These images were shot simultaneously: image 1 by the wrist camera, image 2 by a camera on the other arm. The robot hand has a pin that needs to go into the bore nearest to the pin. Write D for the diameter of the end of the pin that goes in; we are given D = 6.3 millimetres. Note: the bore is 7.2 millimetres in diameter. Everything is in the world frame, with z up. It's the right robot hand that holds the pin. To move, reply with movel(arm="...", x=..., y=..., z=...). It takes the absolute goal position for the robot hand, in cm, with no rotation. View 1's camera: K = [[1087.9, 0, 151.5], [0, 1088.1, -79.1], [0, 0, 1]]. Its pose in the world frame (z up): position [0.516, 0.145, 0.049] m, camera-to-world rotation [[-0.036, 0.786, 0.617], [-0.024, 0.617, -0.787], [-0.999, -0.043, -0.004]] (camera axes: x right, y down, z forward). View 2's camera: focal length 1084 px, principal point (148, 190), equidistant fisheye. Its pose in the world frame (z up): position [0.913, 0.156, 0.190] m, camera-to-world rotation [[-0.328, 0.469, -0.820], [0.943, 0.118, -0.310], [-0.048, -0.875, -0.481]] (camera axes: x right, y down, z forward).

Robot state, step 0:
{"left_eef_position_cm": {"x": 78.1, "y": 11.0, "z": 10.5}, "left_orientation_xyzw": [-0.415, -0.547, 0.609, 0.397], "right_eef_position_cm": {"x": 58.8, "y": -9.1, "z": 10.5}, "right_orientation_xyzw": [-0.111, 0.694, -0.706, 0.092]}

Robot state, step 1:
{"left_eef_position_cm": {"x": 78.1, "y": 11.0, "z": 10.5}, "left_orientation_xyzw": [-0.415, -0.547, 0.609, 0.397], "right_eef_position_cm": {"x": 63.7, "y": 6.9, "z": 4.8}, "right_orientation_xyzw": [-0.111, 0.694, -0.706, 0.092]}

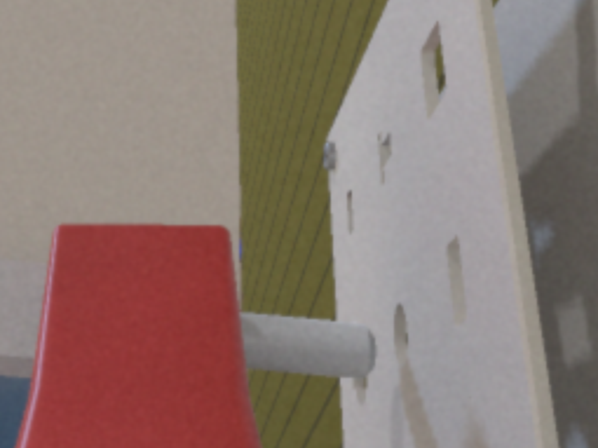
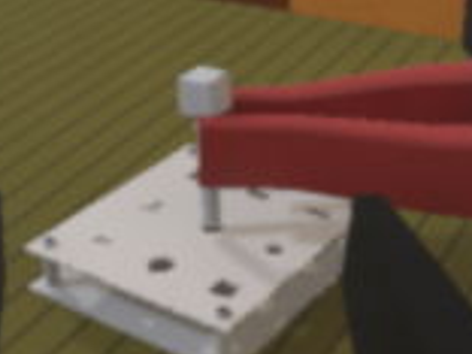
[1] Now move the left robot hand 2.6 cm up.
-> movel(arm="left", x=78.1, y=11.0, z=13.1)

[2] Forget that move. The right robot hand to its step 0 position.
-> movel(arm="right", x=58.8, y=-9.1, z=10.5)
